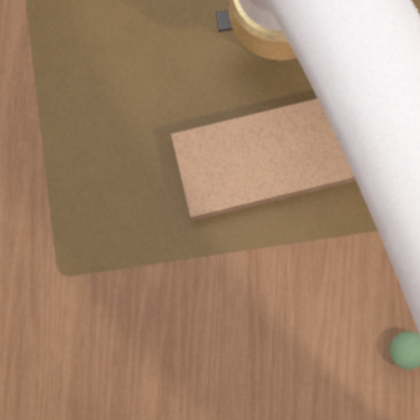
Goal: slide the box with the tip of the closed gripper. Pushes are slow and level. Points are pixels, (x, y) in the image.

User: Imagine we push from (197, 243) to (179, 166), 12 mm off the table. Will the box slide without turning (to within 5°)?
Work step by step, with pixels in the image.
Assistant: In the image, it goes mostly up.
The center of mass is at (266, 157).
The push's line passes left of the center of mass.
Pushing up, left of the center of mass, turns it clockwise.
Answer: No
